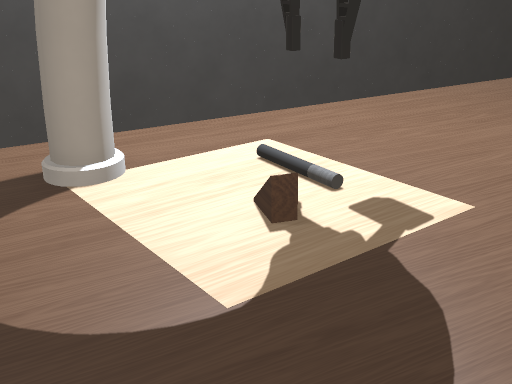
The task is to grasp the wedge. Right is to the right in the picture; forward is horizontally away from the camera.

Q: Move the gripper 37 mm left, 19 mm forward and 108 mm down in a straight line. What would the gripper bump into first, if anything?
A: Nothing
